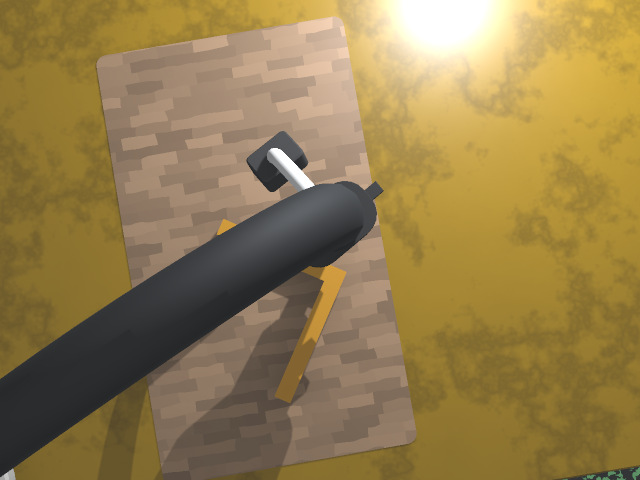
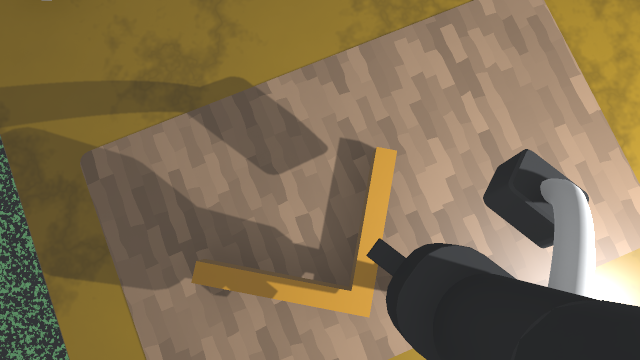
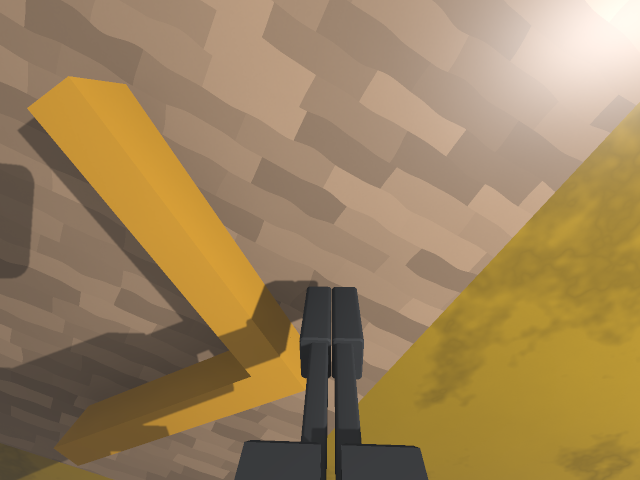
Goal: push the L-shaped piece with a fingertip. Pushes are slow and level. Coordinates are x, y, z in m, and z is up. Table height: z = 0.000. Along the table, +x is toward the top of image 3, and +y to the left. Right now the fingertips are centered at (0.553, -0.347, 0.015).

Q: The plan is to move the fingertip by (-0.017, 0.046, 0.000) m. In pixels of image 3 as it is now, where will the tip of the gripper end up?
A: (224, 333)

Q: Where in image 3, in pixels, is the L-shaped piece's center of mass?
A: (185, 340)

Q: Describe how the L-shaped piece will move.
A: It slides along with almost no turn.

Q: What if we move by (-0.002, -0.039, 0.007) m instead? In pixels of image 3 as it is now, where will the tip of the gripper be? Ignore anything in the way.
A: (434, 322)

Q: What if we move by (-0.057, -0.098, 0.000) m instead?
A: (536, 408)

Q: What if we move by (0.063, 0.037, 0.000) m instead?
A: (217, 136)

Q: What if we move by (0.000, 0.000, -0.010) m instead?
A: (331, 290)

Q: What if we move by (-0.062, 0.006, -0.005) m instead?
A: (317, 396)
